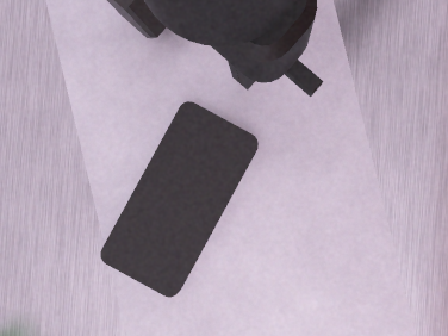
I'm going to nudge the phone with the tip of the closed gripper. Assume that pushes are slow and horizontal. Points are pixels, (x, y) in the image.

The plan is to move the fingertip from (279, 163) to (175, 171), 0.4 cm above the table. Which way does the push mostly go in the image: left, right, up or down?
left

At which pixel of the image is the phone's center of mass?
(180, 198)

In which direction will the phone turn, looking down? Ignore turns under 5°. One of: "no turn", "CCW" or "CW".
CCW
